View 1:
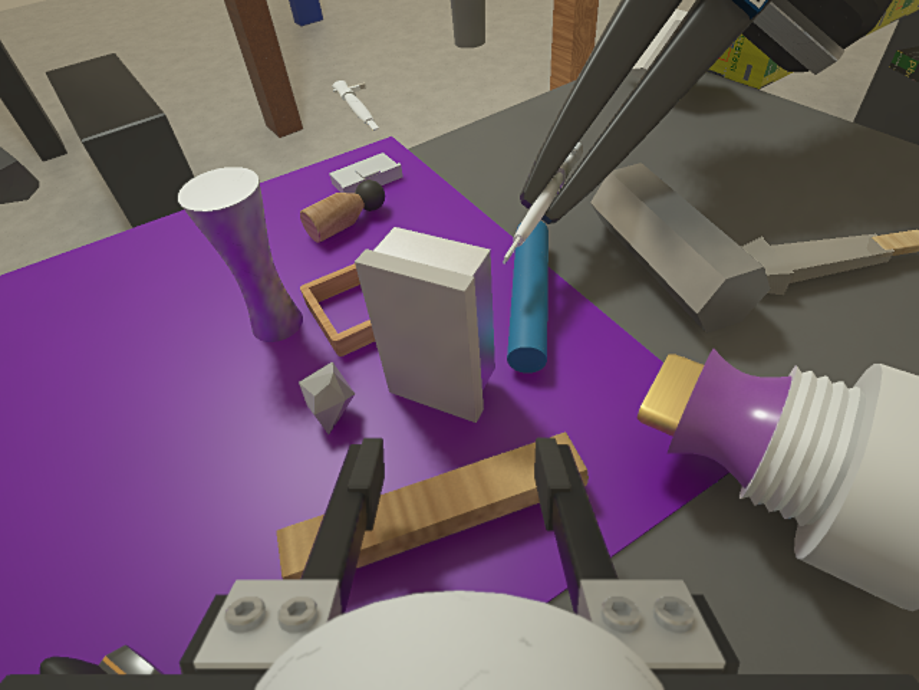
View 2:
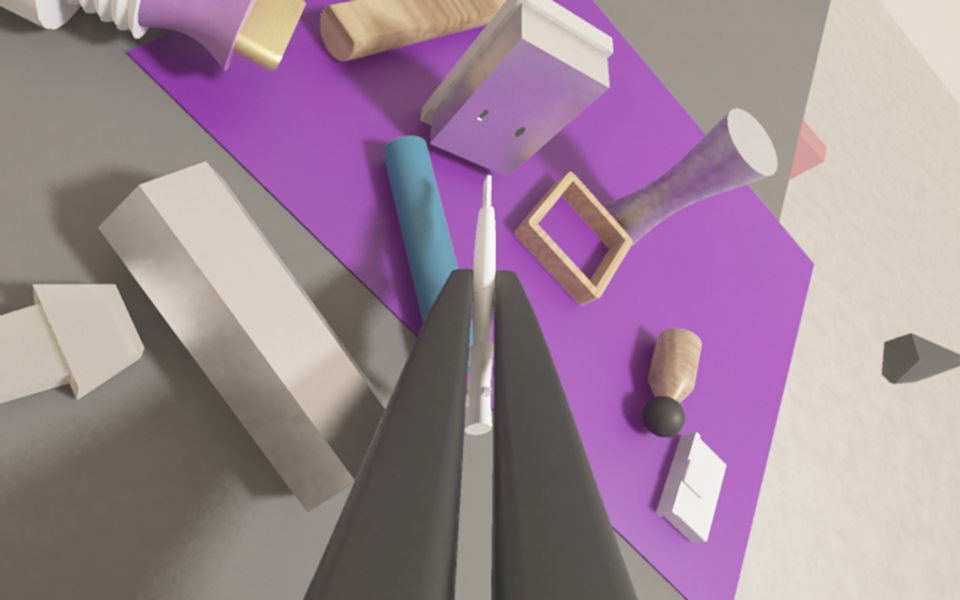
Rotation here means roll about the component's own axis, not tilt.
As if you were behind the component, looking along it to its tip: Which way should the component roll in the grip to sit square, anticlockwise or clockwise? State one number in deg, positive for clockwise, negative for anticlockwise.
-16.2

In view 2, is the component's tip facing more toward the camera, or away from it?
Away
